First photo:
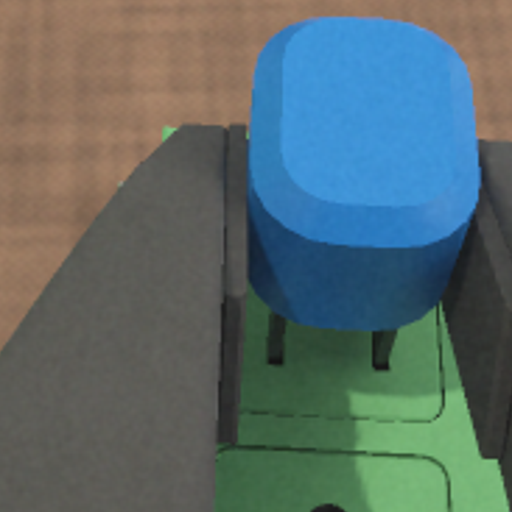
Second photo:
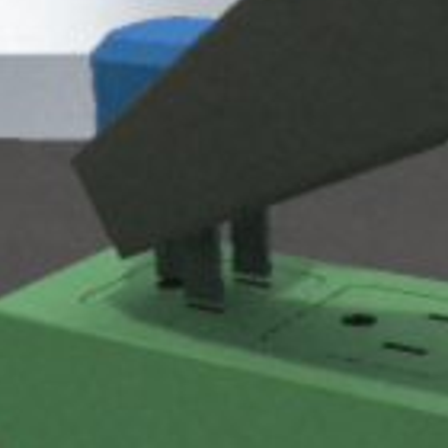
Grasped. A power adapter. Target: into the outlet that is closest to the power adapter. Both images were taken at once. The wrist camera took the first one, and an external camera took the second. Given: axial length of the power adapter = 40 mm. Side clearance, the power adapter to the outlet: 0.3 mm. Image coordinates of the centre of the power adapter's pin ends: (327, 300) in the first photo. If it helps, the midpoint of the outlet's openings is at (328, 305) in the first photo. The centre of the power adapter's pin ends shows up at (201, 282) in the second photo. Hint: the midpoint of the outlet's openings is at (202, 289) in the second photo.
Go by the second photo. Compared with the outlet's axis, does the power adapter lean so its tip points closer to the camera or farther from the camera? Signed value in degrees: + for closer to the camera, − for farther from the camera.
0

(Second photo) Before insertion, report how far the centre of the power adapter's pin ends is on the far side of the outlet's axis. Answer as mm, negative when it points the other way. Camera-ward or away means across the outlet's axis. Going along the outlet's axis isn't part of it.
-0.2
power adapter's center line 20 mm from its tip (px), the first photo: (345, 214)
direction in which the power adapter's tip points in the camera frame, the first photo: [-0.03, 0.58, 0.81]
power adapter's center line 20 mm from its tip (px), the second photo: (194, 157)
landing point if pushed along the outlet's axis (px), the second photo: (201, 290)
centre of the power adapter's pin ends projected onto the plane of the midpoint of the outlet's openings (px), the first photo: (326, 305)
